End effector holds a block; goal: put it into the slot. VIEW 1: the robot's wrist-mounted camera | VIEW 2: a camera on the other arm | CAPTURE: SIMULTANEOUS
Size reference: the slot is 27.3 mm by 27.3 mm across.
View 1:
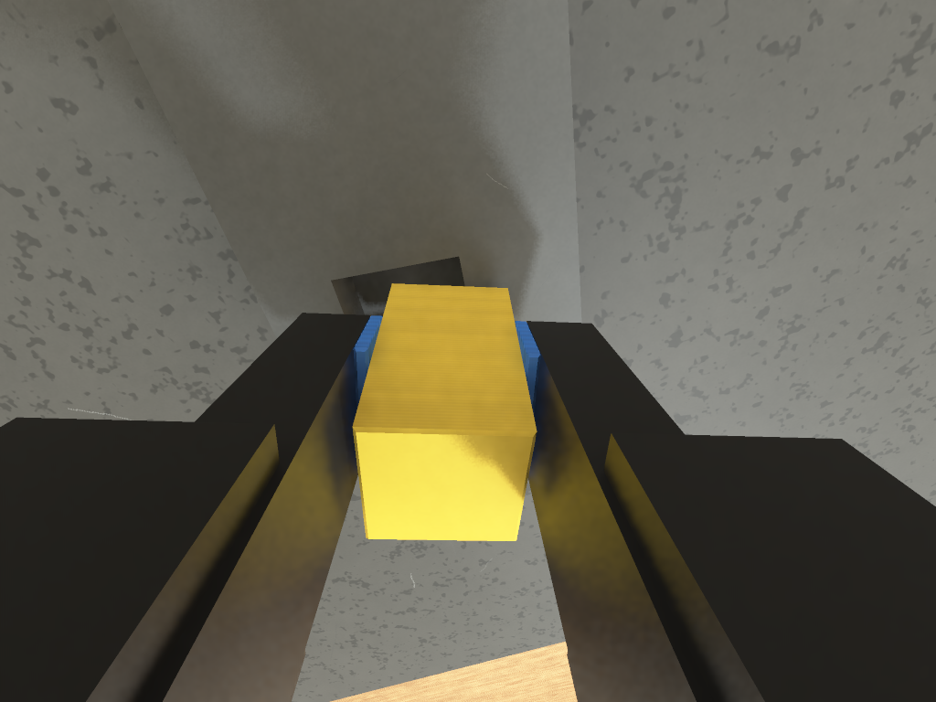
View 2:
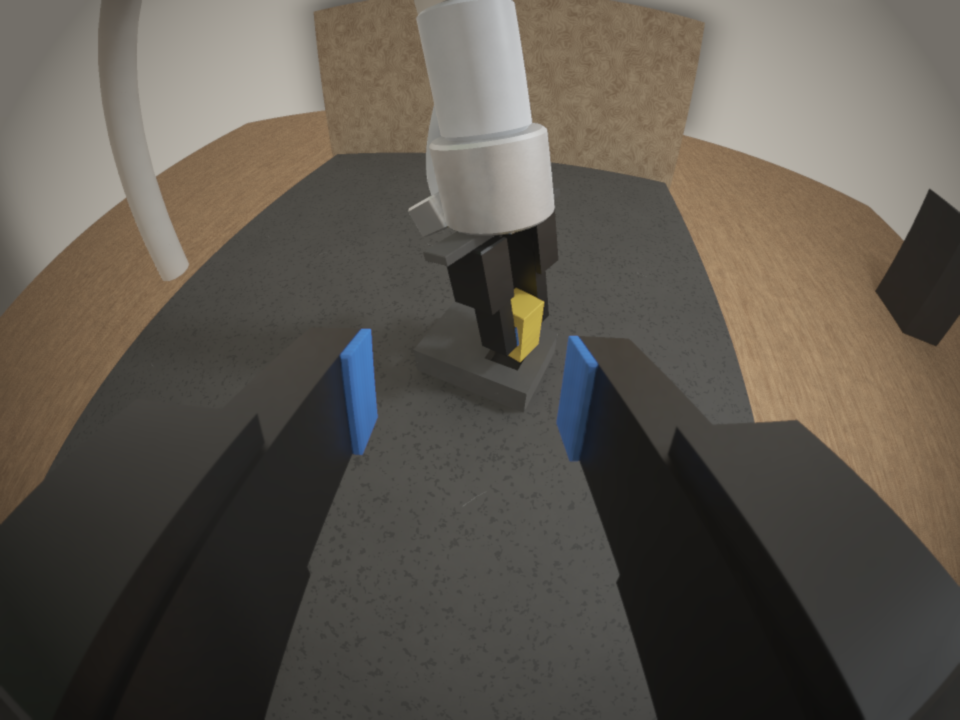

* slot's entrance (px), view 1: (410, 323)
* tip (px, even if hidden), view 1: (448, 333)
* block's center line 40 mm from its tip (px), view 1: (443, 473)
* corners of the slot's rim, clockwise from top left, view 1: (330, 280), (459, 256), (480, 362), (369, 381)
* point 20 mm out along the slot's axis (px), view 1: (404, 378)
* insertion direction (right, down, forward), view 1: [-0.05, -0.56, 0.83]
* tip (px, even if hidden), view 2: (516, 345)
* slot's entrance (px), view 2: (508, 352)
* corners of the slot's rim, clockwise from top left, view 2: (499, 335), (531, 346), (517, 370), (484, 358)
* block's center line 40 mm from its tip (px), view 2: (519, 306)
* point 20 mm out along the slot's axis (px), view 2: (509, 333)
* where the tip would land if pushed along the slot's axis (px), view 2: (516, 347)
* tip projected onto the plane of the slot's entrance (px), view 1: (448, 330)
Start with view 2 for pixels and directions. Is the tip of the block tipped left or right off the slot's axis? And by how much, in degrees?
right, 1°
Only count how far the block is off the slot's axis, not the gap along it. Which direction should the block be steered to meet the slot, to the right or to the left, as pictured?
It should be steered to the left.
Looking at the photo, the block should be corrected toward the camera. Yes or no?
Yes
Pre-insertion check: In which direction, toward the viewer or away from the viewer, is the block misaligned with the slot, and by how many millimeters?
Away from the viewer, 6.4 mm
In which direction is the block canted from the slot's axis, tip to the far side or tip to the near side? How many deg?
far side, 1°
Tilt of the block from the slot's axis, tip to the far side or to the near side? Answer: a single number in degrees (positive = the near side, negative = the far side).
-1
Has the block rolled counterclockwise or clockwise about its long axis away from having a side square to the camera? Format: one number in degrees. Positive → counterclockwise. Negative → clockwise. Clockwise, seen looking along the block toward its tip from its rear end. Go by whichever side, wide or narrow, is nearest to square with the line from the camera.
-33
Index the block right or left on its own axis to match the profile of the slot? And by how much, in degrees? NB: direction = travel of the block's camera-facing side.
right, 13°
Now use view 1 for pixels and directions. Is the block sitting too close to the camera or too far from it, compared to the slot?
Too far
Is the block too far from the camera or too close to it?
Too far from the camera, by 1.1 mm.
